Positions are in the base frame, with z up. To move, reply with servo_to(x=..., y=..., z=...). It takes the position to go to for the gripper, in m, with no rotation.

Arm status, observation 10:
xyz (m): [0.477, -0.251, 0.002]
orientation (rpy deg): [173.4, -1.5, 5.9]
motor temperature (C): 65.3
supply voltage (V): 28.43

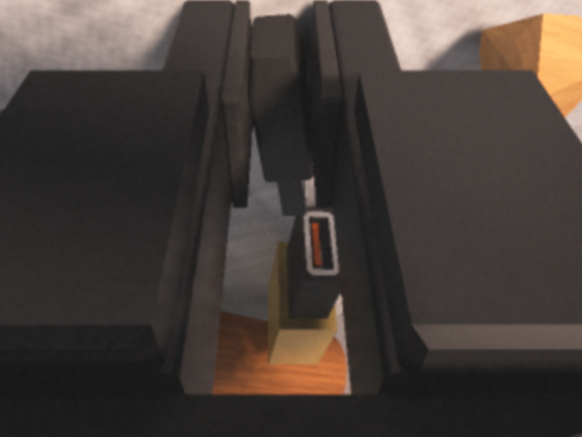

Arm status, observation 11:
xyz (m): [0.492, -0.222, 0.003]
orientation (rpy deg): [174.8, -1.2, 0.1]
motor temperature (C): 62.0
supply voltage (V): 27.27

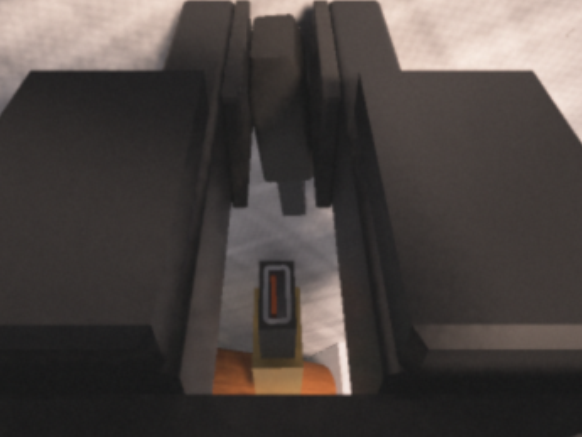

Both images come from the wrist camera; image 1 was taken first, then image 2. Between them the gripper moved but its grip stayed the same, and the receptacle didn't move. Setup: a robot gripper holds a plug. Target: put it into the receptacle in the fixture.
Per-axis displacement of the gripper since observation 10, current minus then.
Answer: [0.015, 0.029, 0.001]
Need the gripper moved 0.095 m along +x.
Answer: servo_to(x=0.587, y=-0.222, z=0.003)
